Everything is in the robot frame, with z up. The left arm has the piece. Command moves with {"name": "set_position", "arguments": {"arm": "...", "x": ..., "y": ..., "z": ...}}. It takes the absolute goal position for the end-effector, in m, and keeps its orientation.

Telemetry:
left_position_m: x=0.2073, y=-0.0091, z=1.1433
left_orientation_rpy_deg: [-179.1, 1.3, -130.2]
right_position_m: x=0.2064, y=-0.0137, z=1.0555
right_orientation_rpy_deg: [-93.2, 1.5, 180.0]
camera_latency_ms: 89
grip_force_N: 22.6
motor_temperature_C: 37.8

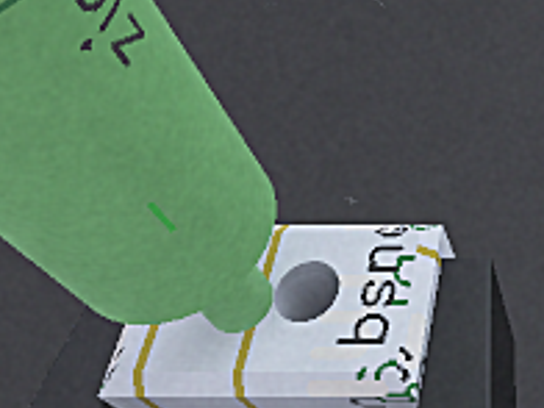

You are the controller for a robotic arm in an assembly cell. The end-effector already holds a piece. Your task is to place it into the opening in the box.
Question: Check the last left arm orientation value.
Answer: [-179.1, 1.3, -130.2]

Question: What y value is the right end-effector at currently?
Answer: -0.0137
